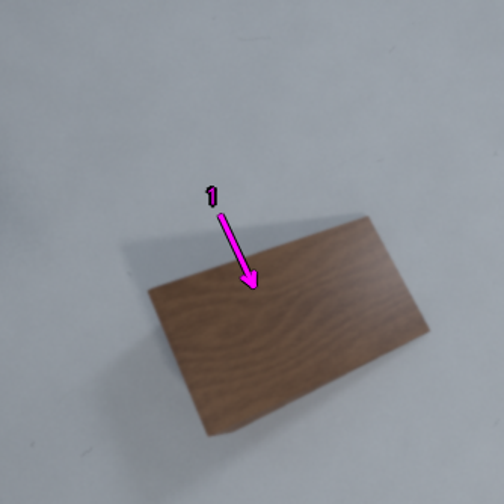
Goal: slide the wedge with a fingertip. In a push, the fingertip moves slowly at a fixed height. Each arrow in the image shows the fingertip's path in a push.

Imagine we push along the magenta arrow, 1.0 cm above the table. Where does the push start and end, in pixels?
From (220, 215) to (253, 286)

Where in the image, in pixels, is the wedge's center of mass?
(272, 329)

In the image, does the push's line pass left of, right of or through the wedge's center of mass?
Through it

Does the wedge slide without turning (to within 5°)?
Yes
